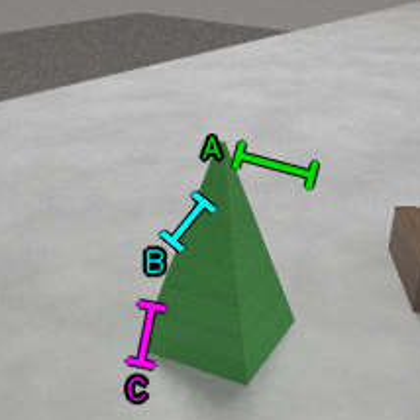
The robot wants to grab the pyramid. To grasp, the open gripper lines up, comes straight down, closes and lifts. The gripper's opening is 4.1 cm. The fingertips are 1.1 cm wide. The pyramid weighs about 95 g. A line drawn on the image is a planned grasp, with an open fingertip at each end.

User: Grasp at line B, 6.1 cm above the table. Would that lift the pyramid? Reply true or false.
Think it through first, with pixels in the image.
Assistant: Open fingertips: [172, 241] and [204, 202]
Way in: clear.
The fingers overlap it by 1.6 cm from their tips.
Width at the pads: 2.1 cm
Once gripped, the pads press on it about 20° from head-on.
Weight: about 95 g
Center of mass: [219, 290], 0.9 cm horizontally from the middle of where it's gripped
The pads can hold that.
Answer: true
